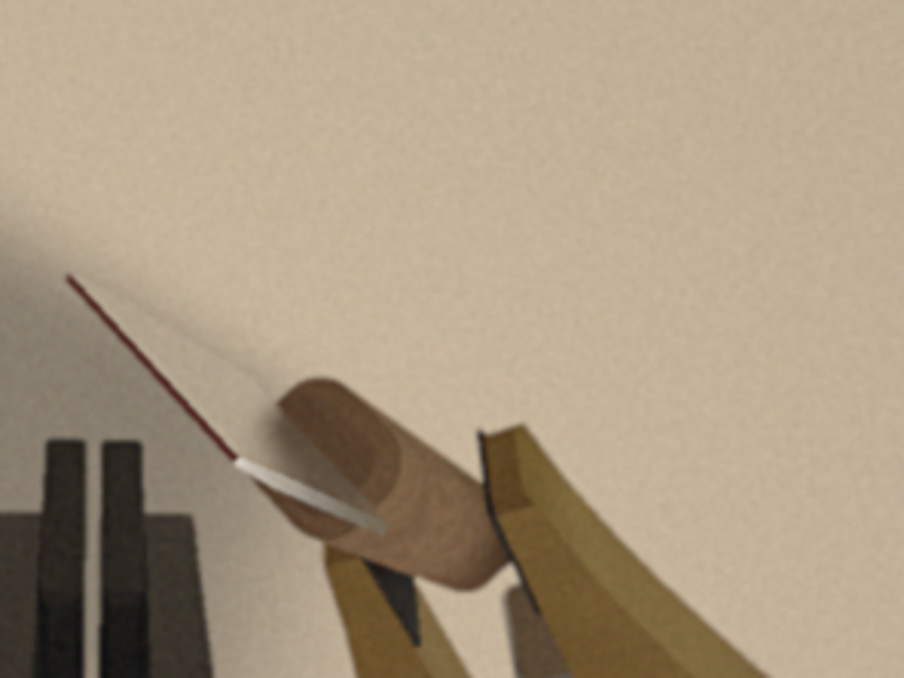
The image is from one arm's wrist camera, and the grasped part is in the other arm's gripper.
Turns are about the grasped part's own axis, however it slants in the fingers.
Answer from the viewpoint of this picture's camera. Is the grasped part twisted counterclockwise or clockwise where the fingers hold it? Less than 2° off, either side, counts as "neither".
counterclockwise

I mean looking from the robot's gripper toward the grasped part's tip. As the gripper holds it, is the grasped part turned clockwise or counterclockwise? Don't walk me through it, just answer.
clockwise
